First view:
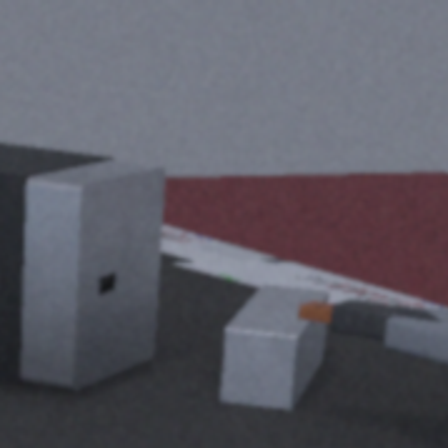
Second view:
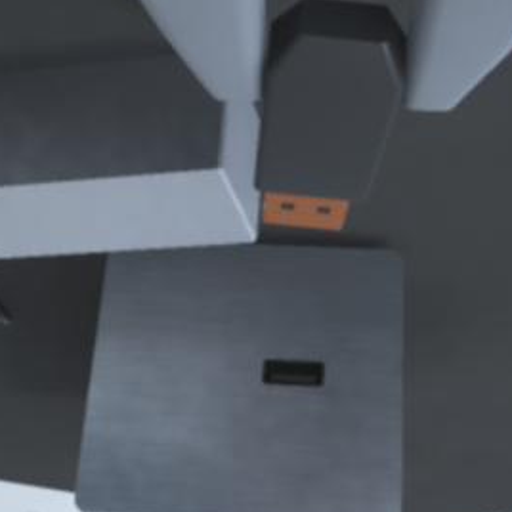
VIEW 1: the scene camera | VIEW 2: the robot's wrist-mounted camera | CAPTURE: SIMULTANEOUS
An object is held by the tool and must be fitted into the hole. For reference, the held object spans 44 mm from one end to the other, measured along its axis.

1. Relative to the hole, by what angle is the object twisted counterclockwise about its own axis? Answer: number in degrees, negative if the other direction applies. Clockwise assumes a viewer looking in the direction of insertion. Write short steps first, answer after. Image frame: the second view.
Across its leading end, its midline runs from [263, 209] to [341, 218]
Matched to the hole, that would run from [263, 210] to [341, 217]
So it's rolled about 1° clockwise
So: -1
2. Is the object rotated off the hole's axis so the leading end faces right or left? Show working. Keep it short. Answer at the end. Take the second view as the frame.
Leading end at [302, 213]
30 mm back along its center line: [328, 95]
If it were straight, that would be at [305, 90]
The difference has a component of 22.7 px right
At about 8.07 px/mm, that's 22.7 / 8.07 = 2.8 mm
Its rear end leans asin(2.8 / 30) = 5° that way, so its leading end points left
So: left
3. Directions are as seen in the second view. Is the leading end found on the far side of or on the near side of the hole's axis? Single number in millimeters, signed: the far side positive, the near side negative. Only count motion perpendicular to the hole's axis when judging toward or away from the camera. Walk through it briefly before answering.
The second view: leading end at [302, 213], hole at [293, 373]
The first view: leading end at [305, 309], hole at [107, 283]
Let g be the gap along the axis, d the offset away from the second view's camera, and s the offset to the right in the second view
s ≈ 1.1 mm
In the second view it looks 24.2 mm out along the axis: 0.37 g + 0.93 d - 0.01 s = 24.2
In the first view it looks 64.0 mm out along the axis: 0.92 g + 0.09 d - 0.39 s = 64.0
Solving: g = 70.2 mm, d = -1.9 mm
So: -1.9
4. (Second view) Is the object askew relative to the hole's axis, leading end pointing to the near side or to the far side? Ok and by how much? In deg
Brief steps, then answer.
If it were straight, the object would be seen about 31° from end-on
It's seen about 30° from end-on
Its rear end leans 31 - 30 = 1° to the near side, so its leading end points to the far side
So: 1° to the far side
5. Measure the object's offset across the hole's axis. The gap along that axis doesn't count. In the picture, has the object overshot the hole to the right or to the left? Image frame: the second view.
It has overshot to the right.
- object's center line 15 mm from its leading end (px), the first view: [348, 316]
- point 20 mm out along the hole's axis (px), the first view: [162, 292]
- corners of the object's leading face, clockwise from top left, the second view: [264, 196], [342, 205], [341, 231], [262, 222]
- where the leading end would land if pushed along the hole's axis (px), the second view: [298, 380]
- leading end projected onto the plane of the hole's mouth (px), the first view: [106, 279]
